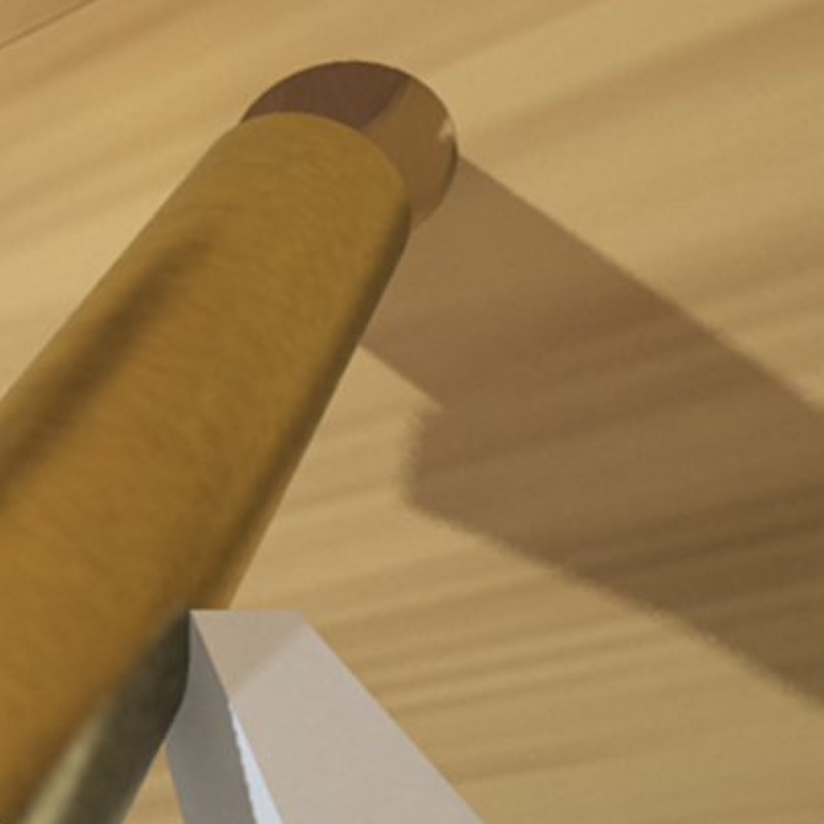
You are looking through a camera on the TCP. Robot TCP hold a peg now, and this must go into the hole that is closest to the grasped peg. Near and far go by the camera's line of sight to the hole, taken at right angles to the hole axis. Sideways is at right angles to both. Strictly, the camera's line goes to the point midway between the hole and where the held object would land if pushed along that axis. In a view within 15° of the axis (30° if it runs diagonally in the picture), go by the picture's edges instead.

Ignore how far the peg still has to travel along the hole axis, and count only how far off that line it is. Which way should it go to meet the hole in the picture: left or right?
Right
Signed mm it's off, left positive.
3.4 mm
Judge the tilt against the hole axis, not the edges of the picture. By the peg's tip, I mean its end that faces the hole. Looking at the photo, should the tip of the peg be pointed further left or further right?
It should be pointed further left.
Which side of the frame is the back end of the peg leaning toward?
Left
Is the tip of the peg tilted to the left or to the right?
The tip is tilted to the right.
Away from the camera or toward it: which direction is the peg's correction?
Toward the camera.
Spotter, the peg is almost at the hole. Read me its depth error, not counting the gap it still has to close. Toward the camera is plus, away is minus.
-1.2 mm
